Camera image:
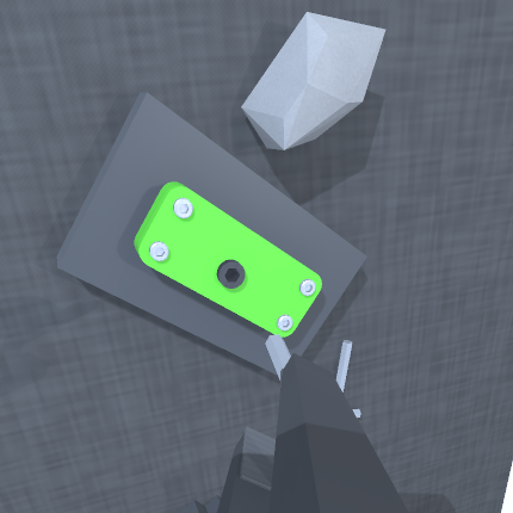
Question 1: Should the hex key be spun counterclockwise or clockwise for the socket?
Clockwise
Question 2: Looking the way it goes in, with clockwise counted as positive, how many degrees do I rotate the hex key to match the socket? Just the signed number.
+8
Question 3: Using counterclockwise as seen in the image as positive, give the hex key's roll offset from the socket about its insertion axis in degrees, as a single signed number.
8
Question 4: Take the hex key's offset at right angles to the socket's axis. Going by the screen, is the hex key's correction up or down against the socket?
The correction is up on the screen.
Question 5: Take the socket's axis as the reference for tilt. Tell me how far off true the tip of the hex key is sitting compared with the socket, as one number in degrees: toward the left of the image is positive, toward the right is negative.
-8°
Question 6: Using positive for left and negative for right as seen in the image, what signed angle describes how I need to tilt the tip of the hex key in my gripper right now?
8°
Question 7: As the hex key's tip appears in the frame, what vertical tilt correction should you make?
Tip tilted down
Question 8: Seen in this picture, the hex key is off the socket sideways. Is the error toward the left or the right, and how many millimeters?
Toward the left, 3.7 mm
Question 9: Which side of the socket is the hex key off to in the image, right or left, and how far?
Left, 3.7 mm
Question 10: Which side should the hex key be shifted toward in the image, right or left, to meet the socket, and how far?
Right, 3.7 mm
